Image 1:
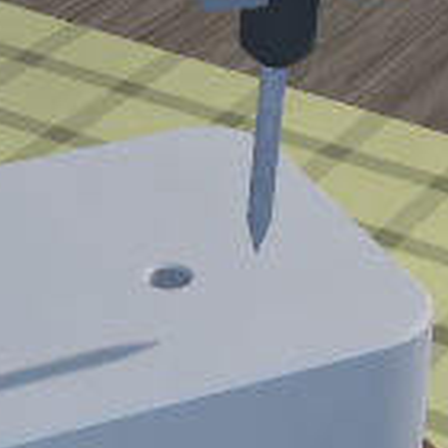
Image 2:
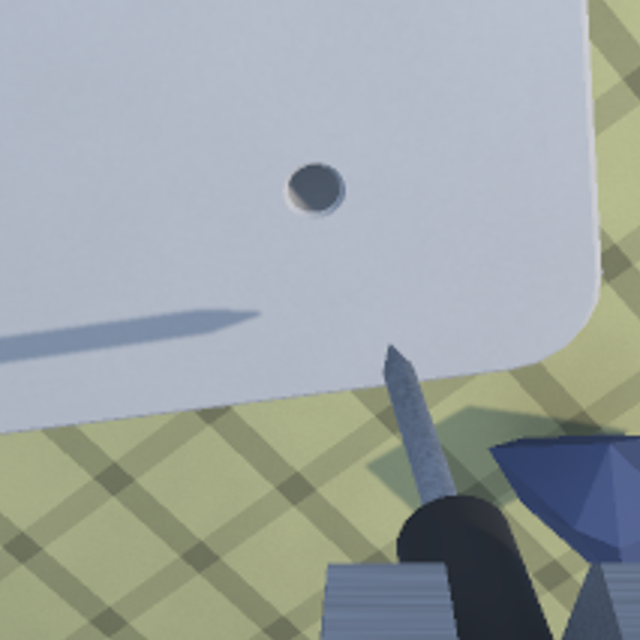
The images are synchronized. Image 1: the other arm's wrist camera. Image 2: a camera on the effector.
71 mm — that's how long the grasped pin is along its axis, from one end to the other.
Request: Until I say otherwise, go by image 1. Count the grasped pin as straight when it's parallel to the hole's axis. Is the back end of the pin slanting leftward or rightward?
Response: It slants rightward.

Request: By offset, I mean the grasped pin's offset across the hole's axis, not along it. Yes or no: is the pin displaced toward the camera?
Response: Yes

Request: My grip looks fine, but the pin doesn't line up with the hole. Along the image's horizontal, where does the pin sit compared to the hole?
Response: To the right of it.
